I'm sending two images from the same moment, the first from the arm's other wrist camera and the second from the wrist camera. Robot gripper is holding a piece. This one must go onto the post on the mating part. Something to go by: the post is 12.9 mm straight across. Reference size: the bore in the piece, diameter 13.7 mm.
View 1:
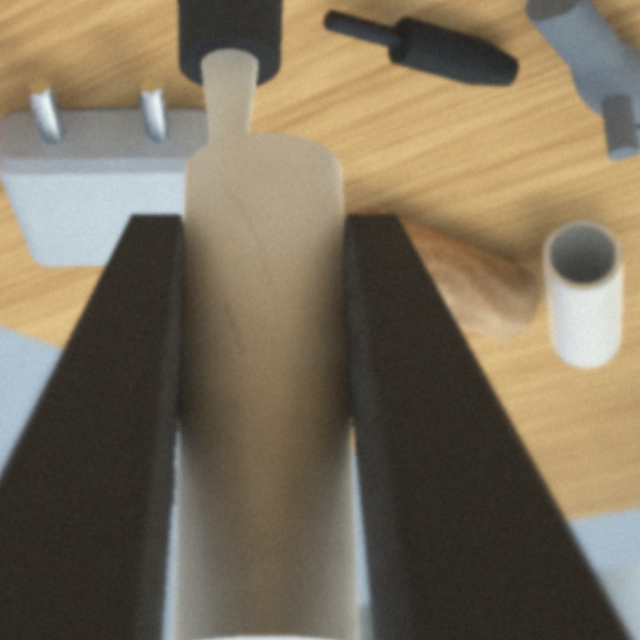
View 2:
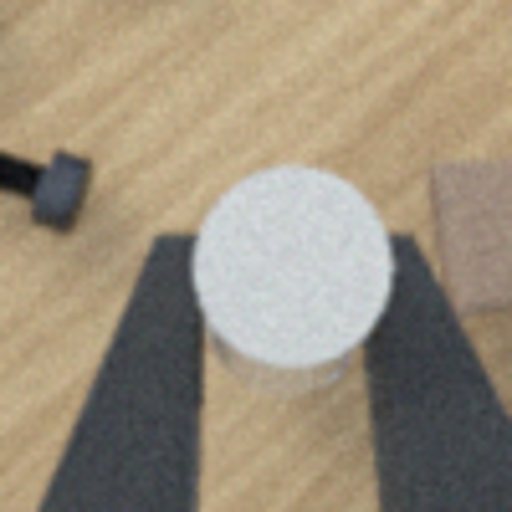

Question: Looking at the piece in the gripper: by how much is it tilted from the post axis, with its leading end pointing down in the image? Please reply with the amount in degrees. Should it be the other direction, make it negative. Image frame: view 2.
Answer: -1
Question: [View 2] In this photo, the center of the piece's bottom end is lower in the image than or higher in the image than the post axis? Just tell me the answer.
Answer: lower
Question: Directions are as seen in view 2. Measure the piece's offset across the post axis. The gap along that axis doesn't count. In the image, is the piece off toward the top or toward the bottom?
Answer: Bottom
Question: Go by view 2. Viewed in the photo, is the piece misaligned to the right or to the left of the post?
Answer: Left
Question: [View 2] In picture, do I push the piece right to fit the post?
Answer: Yes
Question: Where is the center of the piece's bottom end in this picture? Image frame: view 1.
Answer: [263, 169]
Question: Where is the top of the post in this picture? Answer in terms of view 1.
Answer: [229, 151]
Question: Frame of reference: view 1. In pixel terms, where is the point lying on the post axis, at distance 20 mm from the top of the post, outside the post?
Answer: [227, 324]
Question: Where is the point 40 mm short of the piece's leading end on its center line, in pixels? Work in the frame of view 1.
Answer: [265, 554]
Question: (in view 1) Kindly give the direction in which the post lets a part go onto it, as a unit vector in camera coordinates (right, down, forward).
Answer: [0.00, -0.88, 0.47]
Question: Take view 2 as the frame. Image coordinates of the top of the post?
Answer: [314, 291]
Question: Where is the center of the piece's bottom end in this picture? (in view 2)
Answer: [282, 317]
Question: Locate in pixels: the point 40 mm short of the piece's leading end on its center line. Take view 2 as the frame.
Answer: [290, 276]
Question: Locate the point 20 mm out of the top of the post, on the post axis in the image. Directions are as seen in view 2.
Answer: [321, 268]
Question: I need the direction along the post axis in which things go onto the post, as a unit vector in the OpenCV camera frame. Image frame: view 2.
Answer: [-0.03, 0.35, 0.94]
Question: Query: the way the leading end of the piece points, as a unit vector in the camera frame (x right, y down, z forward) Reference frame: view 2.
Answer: [-0.03, 0.34, 0.94]
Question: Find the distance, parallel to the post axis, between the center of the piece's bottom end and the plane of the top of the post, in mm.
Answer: 3.9 mm
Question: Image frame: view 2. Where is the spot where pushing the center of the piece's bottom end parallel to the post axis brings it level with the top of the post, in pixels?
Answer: [281, 321]
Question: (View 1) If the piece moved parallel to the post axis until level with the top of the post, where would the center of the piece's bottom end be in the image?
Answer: [263, 137]
